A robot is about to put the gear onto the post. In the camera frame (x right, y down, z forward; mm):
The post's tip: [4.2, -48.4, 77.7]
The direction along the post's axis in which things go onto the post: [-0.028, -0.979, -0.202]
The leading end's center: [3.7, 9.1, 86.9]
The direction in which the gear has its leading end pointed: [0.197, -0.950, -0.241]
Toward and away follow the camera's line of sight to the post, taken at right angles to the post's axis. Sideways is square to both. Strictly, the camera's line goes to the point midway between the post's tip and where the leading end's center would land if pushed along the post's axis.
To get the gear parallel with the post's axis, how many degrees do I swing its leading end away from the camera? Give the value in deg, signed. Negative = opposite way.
2.0

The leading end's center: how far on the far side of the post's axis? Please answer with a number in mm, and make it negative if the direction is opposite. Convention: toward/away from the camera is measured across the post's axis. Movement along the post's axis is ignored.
-2.7

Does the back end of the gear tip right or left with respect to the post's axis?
left
